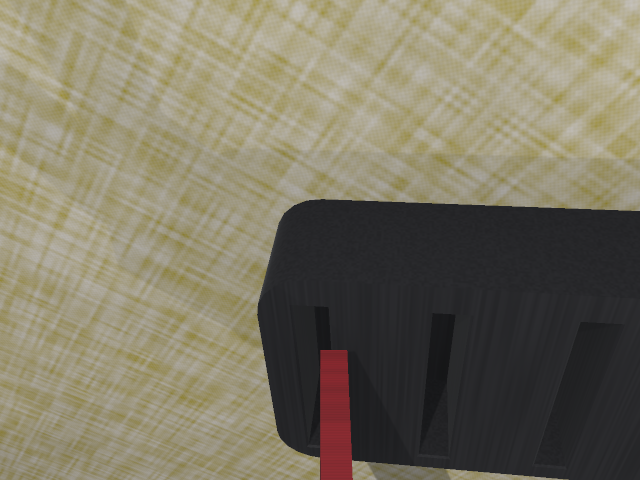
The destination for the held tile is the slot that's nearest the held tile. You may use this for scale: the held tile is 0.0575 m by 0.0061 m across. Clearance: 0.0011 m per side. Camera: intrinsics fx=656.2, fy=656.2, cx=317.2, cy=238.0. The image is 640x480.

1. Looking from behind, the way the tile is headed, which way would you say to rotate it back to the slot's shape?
Counterclockwise.
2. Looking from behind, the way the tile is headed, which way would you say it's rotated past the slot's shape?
Clockwise.
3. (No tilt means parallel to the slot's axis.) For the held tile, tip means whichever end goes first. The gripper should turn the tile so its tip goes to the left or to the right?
So the tip goes to the right.
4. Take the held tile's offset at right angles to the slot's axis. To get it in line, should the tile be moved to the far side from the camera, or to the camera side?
To the camera side, 7.0 mm.
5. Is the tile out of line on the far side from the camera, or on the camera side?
On the far side from the camera, 7.0 mm.
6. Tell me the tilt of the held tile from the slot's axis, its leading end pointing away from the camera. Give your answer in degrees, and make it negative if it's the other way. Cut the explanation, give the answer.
2
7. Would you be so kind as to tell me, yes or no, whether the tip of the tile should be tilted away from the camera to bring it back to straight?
No
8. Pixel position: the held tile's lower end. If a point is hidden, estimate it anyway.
[331, 421]
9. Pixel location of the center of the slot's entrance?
[317, 385]
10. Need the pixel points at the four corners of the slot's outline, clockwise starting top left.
[292, 306], [328, 308], [337, 448], [308, 446]
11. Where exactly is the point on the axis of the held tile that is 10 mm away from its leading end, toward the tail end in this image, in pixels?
[332, 457]
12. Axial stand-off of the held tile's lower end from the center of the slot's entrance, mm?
5.3 mm
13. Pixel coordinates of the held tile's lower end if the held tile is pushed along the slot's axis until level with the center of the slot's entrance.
[334, 404]
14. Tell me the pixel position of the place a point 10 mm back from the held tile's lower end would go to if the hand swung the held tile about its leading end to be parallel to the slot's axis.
[327, 457]
